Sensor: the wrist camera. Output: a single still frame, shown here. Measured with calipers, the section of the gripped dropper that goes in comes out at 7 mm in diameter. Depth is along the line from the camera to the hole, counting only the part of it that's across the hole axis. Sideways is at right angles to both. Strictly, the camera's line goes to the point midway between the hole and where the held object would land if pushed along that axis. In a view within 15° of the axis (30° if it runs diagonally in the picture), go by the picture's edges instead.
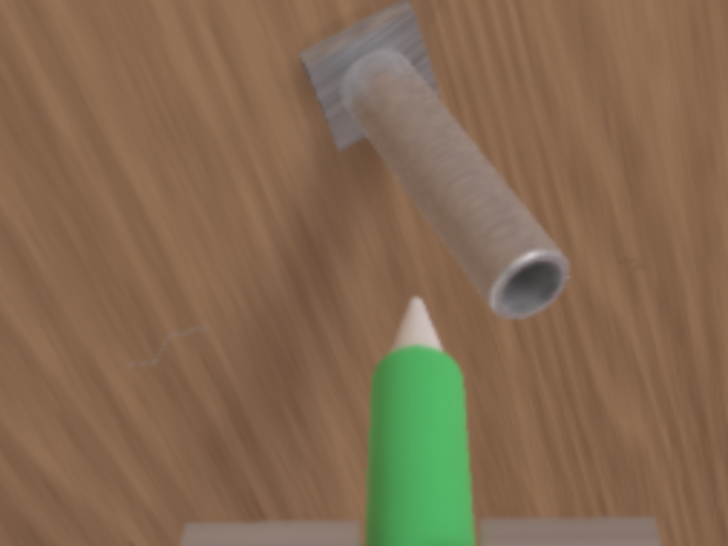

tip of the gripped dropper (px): x=415, y=303
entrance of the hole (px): x=531, y=287
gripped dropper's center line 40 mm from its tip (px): x=419, y=526
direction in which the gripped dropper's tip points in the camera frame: [0.01, -0.46, 0.89]
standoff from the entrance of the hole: 4.1 mm
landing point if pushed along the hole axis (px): x=399, y=279

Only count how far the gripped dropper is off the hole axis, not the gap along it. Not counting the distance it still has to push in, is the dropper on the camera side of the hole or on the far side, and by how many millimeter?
On the camera side, 14.9 mm.

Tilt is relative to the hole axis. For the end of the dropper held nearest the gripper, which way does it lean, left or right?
left

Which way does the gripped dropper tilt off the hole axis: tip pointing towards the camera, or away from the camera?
away
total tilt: 30°
